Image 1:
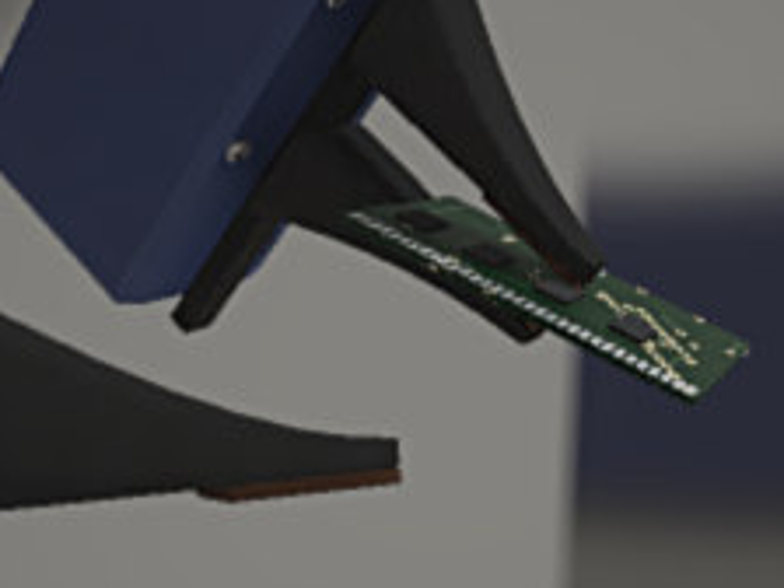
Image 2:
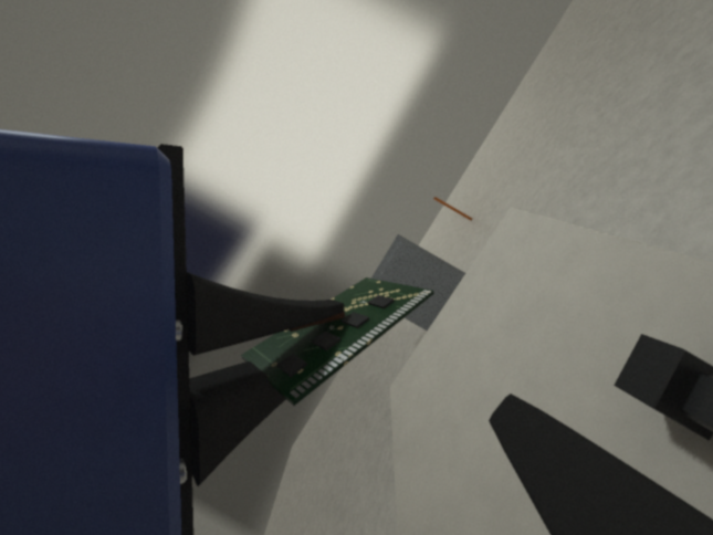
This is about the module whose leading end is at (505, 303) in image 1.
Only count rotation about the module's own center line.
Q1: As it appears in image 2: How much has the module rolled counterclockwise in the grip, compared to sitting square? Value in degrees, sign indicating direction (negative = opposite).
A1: 18.5
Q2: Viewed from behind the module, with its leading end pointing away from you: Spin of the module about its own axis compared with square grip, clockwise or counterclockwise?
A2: Clockwise
